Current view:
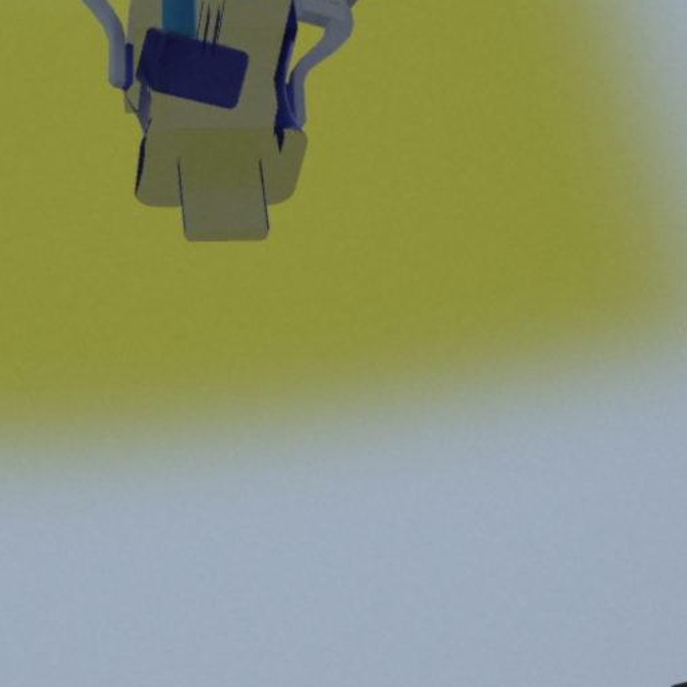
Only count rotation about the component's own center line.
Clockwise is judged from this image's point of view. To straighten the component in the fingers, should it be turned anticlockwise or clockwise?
clockwise
